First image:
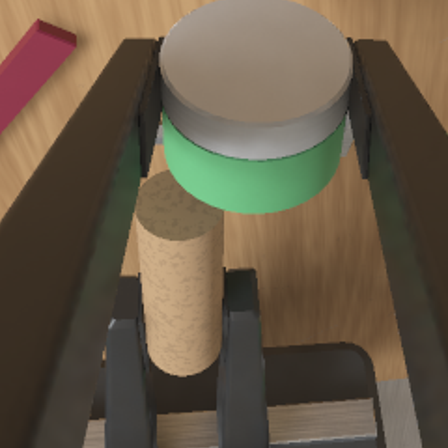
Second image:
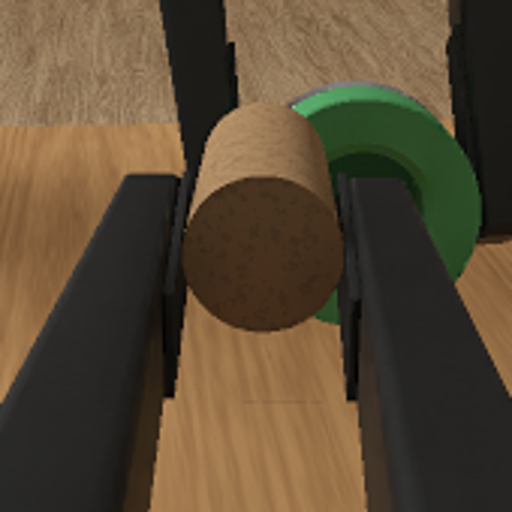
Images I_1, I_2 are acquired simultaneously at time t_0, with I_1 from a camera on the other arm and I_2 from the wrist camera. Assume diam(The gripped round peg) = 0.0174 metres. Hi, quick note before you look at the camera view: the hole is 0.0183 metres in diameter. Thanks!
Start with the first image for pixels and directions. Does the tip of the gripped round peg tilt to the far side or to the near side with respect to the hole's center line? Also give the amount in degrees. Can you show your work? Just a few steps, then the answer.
Tip at [179, 203]
50 mm back along its center line: [184, 334]
If it were straight, that would be at [185, 339]
The difference has a component of 4.5 px to the far side
At about 3.91 px/mm, that's 4.5 / 3.91 = 1.2 mm
Its rear end leans asin(1.2 / 50) = 1° that way, so its tip points to the near side
Answer: near side, 1°
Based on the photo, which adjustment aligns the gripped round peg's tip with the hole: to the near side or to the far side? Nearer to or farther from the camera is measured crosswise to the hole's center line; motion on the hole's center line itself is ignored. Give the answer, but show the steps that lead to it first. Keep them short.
The first image: tip at [179, 203], hole at [252, 144]
The second image: tip at [264, 163], hole at [363, 215]
Let g be the gap along the axis, d the offset away from the first image's camera, and s the offset to the right in the first image
s ≈ -14.2 mm
In the first image it looks 11.9 mm out along the axis: 0.67 g - 0.74 d - 0.04 s = 11.9
In the second image it looks -11.4 mm out along the axis: 0.21 g + 0.94 d + 0.27 s = -11.4
Solving: g = 6.4 mm, d = -9.5 mm
Answer: far side
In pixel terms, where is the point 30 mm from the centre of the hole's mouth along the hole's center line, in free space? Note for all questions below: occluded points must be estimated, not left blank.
[248, 236]
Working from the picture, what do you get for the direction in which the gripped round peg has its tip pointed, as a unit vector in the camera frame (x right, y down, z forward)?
[0.05, -0.71, -0.70]
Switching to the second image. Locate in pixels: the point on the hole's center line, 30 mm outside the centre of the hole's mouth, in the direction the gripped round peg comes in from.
[379, 261]
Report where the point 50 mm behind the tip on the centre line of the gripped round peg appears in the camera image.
[263, 248]
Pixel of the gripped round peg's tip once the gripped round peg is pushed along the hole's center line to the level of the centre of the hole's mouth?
[264, 155]
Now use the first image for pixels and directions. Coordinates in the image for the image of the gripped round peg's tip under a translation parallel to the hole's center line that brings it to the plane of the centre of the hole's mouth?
[178, 182]
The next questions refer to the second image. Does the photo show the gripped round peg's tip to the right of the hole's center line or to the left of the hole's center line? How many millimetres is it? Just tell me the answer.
left, 14.6 mm
